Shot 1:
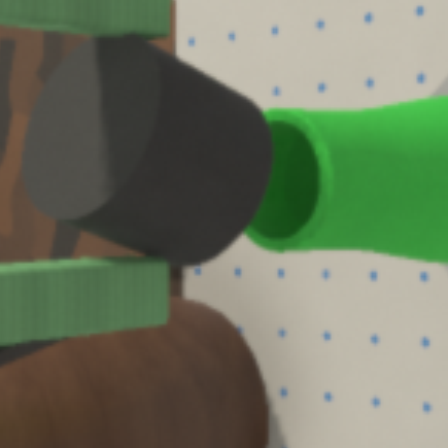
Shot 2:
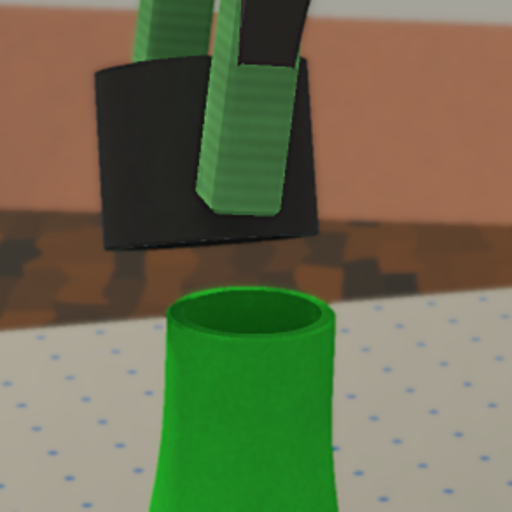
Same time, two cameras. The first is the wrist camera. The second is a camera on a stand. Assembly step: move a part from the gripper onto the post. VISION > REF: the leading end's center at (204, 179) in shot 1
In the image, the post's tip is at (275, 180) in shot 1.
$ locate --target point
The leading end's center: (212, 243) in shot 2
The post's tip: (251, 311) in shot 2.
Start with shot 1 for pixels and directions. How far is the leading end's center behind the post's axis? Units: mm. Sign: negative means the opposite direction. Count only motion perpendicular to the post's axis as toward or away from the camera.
4.6

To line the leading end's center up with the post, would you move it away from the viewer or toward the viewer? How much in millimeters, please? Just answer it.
toward, 4.6 mm

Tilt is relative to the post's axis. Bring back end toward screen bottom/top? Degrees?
Toward screen bottom, 20°

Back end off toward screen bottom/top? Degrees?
Toward screen top, 20°
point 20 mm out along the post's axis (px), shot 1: (154, 180)
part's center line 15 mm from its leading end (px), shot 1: (113, 135)
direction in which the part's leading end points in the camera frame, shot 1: [0.61, 0.28, 0.74]
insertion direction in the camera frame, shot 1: [0.64, -0.06, 0.76]
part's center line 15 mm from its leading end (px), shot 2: (203, 102)
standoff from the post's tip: 7.9 mm
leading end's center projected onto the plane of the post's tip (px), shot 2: (209, 314)
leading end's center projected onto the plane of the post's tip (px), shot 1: (249, 179)
